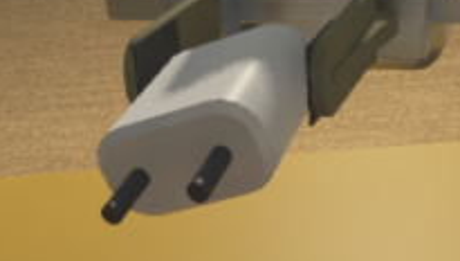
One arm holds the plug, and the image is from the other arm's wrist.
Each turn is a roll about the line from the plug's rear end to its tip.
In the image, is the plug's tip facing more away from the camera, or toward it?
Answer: toward

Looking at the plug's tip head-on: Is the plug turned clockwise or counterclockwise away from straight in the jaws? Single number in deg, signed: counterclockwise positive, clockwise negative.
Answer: 18
